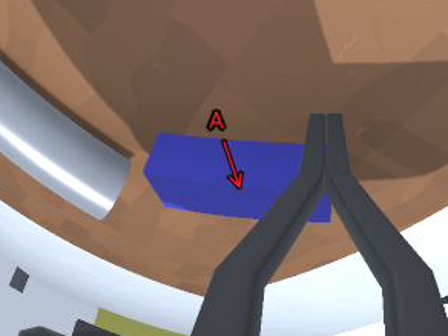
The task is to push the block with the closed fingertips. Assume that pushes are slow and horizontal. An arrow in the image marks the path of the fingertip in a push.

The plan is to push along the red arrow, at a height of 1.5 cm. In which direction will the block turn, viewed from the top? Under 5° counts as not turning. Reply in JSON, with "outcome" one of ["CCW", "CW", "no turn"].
{"outcome": "no turn"}
